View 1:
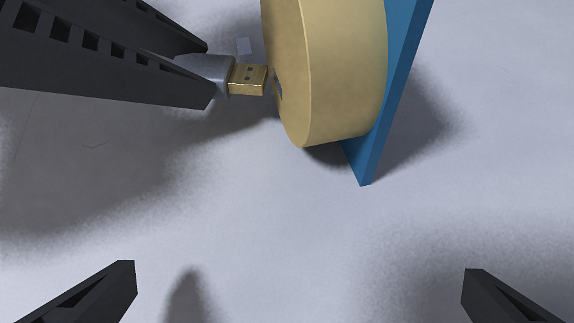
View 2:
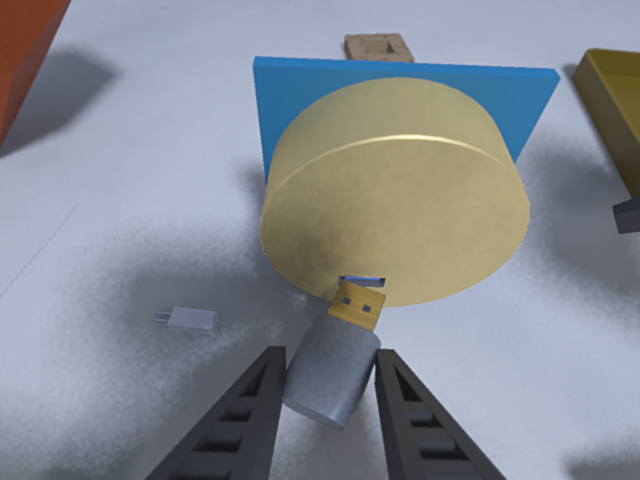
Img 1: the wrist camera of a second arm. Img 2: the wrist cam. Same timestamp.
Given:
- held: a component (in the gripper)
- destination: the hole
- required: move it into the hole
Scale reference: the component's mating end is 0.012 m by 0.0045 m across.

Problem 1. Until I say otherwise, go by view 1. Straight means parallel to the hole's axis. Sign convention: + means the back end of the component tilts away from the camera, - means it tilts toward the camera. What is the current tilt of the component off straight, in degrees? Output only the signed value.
+18
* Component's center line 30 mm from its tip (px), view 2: (316, 401)
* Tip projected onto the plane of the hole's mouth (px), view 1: (277, 78)
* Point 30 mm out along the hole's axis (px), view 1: (192, 97)
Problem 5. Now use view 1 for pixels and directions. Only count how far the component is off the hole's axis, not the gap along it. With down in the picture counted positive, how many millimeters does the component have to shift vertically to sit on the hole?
1.9 mm
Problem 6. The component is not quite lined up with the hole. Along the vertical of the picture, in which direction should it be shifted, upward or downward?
Downward
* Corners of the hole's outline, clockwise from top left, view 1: (273, 67), (282, 89), (282, 100), (273, 78)
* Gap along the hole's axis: 4.4 mm
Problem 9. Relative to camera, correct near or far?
Far
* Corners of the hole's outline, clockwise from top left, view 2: (340, 276), (386, 277), (383, 287), (339, 285)
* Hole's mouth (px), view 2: (362, 281)
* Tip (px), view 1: (265, 80)
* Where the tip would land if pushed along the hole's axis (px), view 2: (363, 277)
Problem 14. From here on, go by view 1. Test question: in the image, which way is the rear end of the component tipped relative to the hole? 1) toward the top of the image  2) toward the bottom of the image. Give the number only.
1
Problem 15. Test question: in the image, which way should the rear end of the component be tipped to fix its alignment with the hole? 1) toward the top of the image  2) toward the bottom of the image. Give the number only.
2
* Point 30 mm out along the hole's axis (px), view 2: (367, 395)
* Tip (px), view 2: (363, 291)
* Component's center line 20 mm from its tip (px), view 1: (209, 76)
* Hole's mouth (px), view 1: (277, 83)
